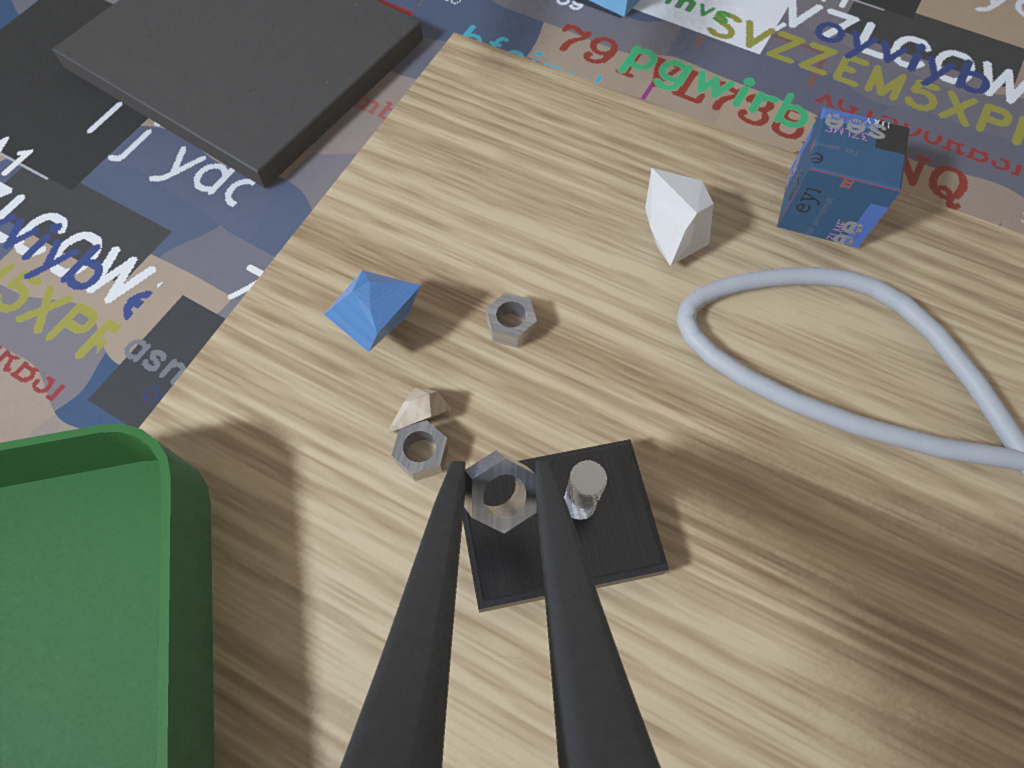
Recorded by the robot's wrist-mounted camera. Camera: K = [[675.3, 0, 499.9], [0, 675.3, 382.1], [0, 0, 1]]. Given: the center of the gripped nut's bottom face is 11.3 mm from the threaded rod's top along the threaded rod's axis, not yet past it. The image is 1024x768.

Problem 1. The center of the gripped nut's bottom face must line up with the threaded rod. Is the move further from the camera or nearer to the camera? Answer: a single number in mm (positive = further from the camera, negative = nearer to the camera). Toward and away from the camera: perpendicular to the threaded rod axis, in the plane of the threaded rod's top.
9.8

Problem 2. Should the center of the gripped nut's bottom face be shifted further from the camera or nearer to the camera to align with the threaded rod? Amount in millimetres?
further, 9.8 mm

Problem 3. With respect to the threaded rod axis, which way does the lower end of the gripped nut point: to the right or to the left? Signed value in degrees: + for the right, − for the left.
-22

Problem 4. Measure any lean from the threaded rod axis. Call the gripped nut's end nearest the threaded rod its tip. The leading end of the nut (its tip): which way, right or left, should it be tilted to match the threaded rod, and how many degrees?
Right, 22°

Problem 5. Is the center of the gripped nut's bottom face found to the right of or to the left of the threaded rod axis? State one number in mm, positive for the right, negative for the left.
-23.4

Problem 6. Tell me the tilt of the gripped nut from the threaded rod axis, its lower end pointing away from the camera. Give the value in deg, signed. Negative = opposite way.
31

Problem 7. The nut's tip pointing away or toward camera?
away

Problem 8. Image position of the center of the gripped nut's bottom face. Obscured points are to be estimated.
(495, 485)

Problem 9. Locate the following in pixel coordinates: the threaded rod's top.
(588, 477)

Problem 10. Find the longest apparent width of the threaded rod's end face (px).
36 px

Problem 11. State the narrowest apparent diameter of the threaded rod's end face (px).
34 px

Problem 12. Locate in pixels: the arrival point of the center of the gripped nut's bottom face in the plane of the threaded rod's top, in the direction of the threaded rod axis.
(496, 497)

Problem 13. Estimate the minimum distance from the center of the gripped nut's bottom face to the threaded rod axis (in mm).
25.3 mm

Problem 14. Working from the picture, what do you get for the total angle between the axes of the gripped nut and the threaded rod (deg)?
37°
